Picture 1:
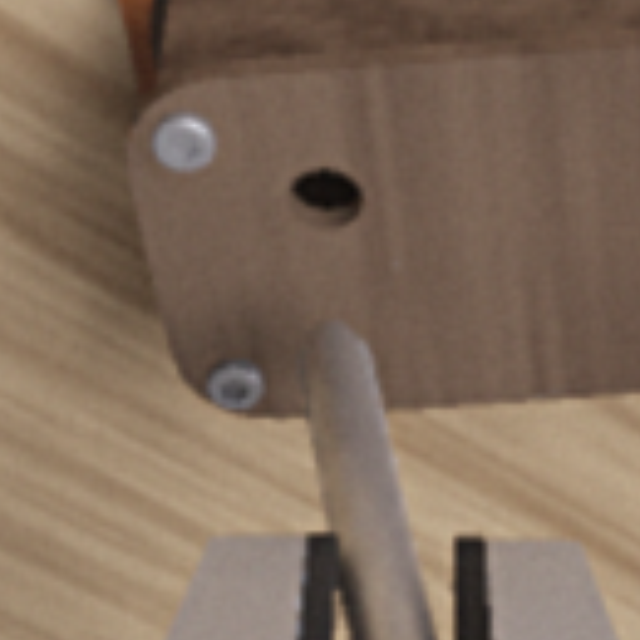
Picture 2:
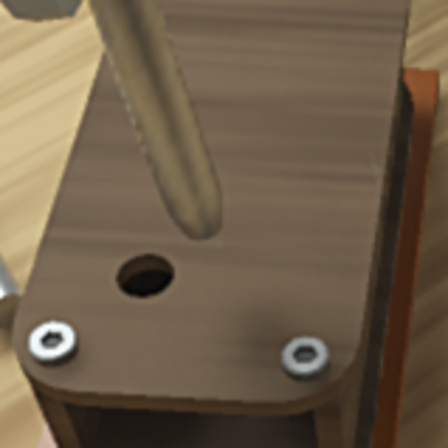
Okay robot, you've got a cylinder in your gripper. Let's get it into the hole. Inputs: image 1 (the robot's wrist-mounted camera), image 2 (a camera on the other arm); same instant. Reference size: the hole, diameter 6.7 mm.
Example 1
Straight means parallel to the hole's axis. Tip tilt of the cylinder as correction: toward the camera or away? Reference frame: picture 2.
As correction, the tip should be tilted 12° away from the camera.
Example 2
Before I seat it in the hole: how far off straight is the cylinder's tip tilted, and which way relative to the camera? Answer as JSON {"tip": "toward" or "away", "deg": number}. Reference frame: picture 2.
{"tip": "toward", "deg": 12}
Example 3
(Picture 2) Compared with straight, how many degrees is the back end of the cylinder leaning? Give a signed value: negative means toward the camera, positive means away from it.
+12°
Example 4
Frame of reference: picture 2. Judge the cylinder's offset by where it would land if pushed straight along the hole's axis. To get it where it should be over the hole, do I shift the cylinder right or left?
left
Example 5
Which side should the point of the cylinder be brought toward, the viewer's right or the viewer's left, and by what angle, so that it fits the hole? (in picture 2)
The viewer's left, 5°
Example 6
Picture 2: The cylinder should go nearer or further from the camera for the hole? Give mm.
Further, 3.4 mm.
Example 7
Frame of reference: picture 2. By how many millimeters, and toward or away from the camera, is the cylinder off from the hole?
3.4 mm toward the camera.
